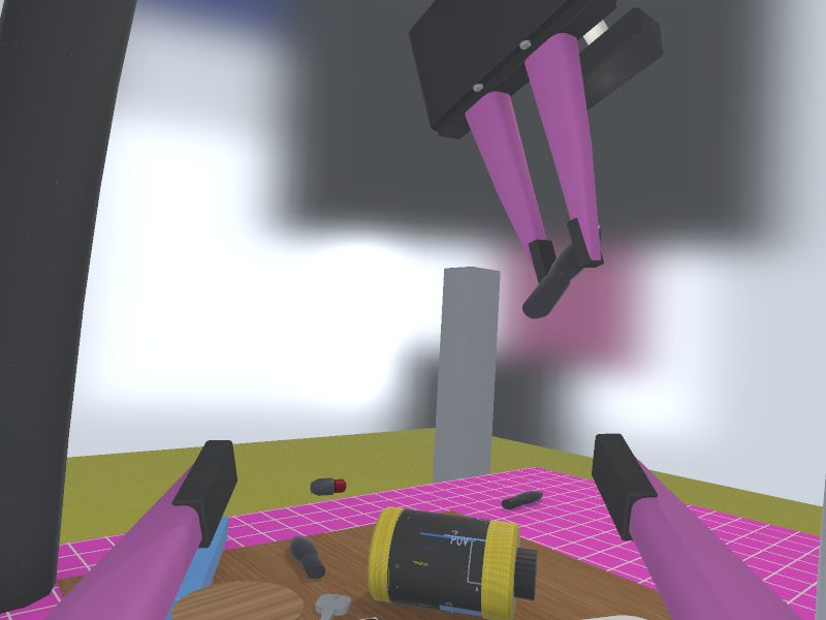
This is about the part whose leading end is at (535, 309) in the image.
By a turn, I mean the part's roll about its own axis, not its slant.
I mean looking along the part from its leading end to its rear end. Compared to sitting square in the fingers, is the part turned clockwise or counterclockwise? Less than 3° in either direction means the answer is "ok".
Clockwise
